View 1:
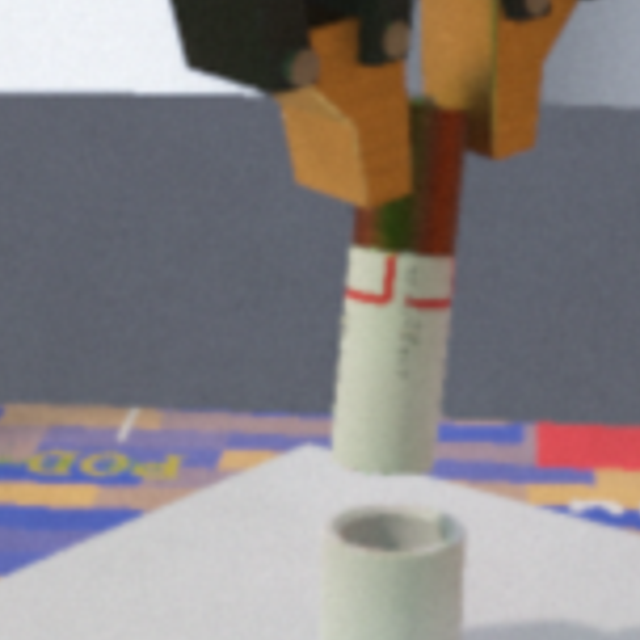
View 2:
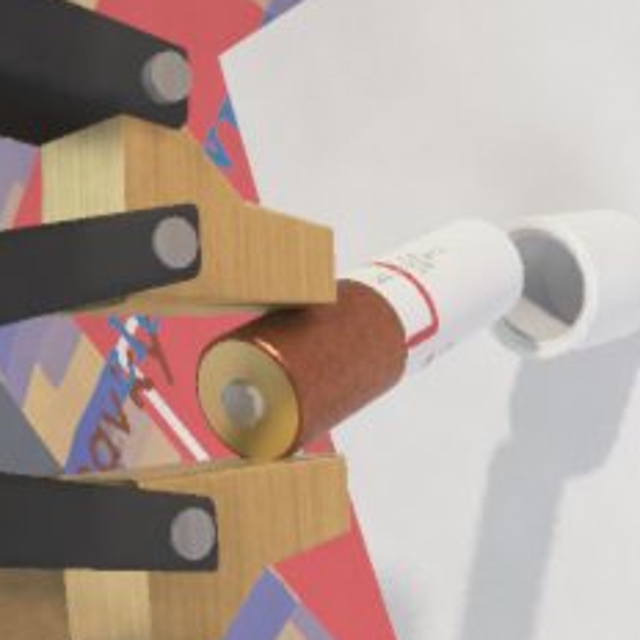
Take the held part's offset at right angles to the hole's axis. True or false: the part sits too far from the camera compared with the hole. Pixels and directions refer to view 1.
False
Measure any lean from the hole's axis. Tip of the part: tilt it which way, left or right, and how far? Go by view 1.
4° to the right
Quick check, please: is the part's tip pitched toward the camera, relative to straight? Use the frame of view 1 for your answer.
Yes
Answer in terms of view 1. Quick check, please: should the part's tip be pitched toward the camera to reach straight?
No
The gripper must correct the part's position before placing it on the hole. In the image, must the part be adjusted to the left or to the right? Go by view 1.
To the right
